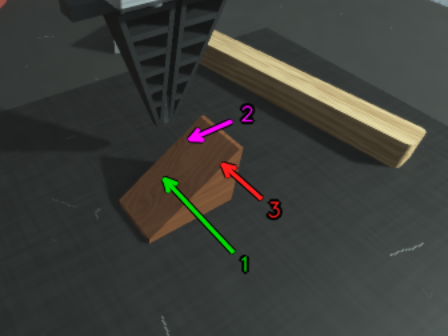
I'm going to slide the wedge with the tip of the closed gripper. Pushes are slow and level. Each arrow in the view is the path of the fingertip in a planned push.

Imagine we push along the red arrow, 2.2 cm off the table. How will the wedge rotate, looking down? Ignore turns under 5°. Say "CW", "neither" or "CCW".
CCW
